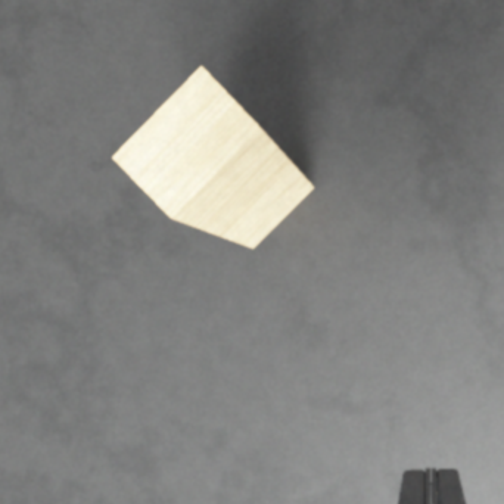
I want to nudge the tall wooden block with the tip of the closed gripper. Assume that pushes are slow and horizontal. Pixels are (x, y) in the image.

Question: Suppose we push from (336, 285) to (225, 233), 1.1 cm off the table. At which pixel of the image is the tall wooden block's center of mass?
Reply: (232, 175)

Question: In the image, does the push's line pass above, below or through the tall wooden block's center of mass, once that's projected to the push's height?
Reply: Below it

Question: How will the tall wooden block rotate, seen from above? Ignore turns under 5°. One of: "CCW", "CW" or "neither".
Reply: CW
